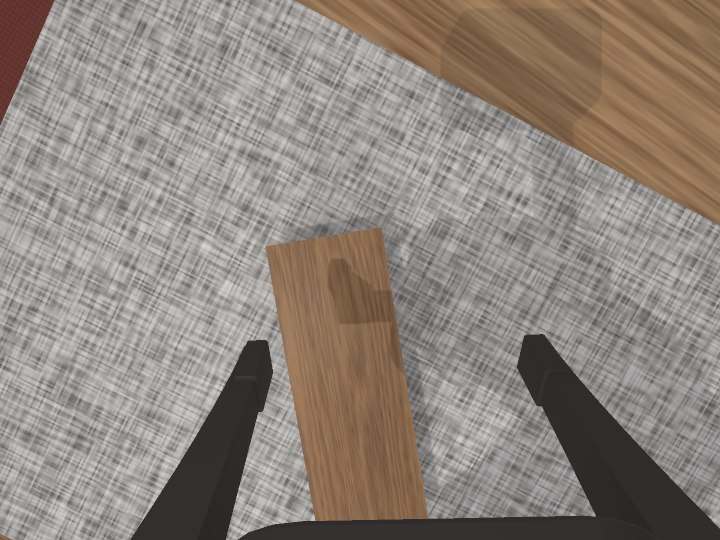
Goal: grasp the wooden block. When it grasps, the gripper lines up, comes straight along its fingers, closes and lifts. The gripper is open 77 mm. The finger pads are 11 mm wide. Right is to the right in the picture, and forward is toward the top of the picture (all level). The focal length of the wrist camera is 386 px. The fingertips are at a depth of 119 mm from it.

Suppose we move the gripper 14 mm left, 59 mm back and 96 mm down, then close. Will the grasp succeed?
Yes

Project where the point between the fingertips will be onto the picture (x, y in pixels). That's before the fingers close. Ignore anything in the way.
(354, 406)

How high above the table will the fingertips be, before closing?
30 mm

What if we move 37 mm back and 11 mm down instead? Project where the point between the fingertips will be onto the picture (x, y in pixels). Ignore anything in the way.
(391, 448)

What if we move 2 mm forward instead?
(395, 346)

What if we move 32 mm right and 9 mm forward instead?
(500, 324)
